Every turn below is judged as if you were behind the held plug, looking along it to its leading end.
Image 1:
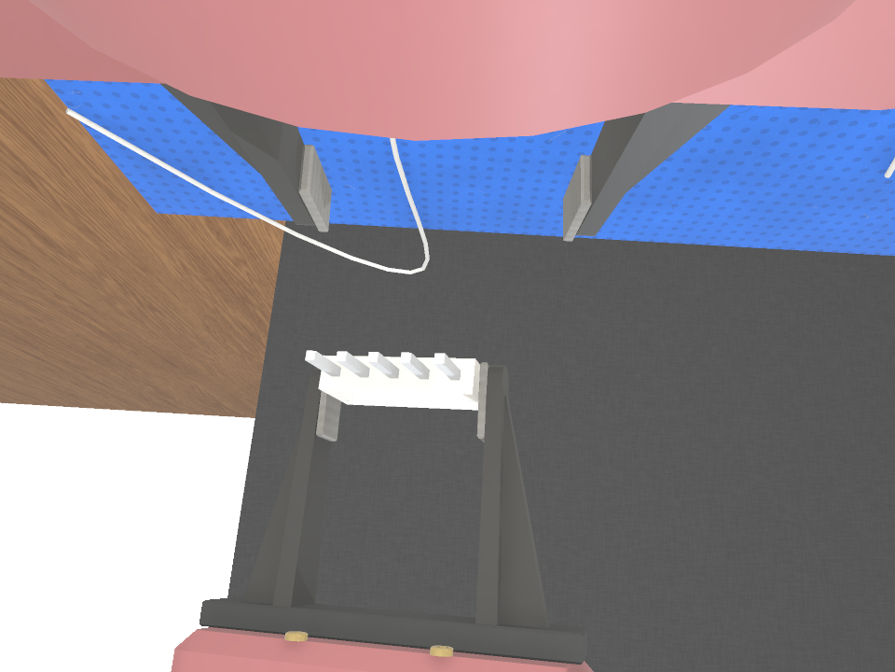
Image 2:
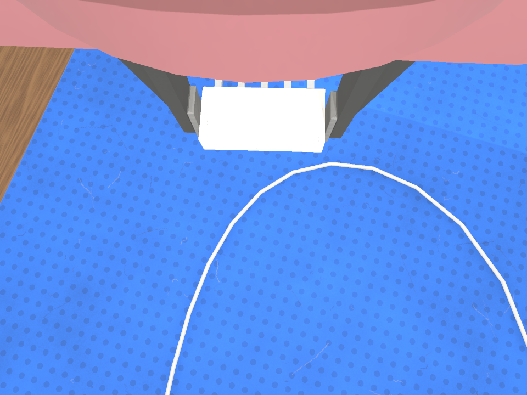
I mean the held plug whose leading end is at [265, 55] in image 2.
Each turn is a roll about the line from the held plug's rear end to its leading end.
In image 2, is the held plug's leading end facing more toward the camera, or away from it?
Away
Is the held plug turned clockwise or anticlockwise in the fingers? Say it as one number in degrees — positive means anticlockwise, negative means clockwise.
+2
